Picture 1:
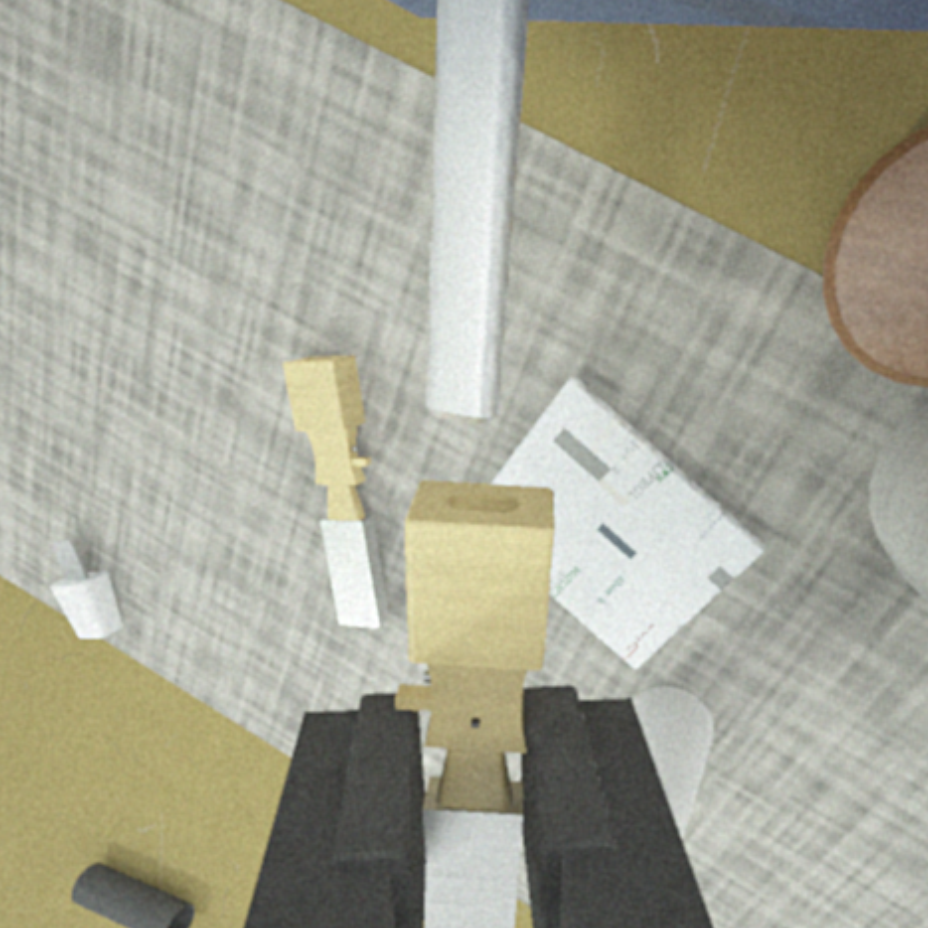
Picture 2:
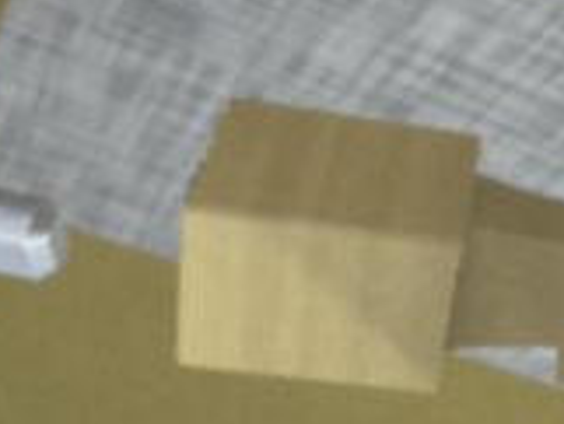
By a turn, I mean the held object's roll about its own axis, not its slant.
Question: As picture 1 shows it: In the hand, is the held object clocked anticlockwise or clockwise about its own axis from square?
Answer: Clockwise

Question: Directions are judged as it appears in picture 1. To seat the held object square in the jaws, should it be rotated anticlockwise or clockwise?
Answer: Anticlockwise

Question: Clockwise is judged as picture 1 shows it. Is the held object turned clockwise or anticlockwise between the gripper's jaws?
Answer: Clockwise
